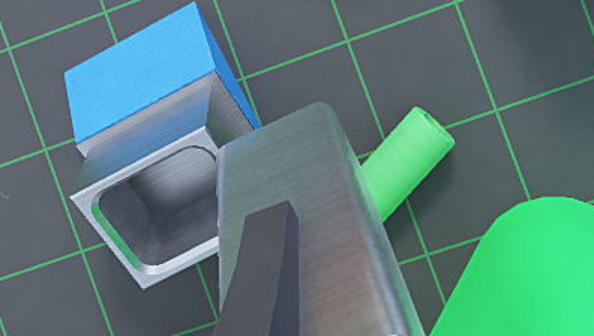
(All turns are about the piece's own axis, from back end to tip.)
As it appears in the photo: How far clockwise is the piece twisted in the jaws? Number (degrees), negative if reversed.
0
